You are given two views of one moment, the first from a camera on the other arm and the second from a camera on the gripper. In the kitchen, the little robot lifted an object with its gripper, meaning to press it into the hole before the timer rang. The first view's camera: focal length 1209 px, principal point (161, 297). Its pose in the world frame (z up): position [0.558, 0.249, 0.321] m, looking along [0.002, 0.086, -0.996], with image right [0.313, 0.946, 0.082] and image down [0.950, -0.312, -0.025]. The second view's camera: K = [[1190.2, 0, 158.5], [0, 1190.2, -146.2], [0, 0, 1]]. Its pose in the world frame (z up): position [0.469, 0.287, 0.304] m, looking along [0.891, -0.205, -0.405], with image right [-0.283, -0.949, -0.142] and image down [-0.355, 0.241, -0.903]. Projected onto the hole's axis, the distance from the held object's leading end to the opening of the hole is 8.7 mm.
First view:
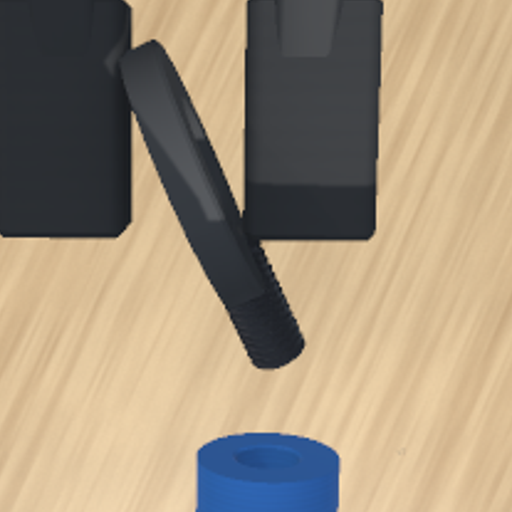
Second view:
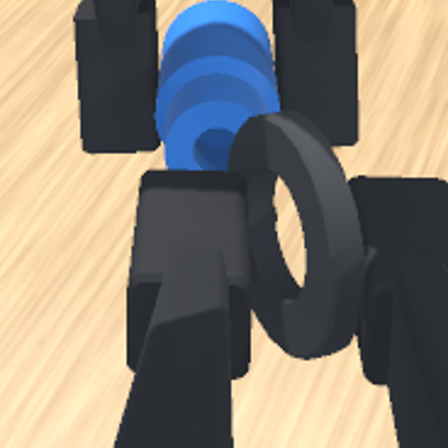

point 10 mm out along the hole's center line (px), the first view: (270, 342)
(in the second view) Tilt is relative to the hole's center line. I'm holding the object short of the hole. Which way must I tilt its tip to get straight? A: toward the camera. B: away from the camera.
A
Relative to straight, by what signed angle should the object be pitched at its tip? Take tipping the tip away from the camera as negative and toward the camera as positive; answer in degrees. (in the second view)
+17°
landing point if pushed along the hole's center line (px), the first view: (276, 450)
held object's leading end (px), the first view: (279, 352)
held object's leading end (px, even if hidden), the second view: (210, 201)
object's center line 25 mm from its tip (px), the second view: (327, 246)
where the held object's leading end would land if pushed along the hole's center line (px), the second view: (210, 165)
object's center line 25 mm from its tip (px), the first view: (157, 94)
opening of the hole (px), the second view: (218, 152)
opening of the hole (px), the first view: (267, 456)
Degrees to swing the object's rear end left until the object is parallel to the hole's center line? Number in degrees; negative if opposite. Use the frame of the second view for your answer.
23
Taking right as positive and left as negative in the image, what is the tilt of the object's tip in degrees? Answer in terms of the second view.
-23°
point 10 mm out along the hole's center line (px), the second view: (218, 193)
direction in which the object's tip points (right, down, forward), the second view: [-0.36, 0.12, 0.93]
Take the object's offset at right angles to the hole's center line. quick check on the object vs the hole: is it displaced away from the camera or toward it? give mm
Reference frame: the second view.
away from the camera, 2 mm
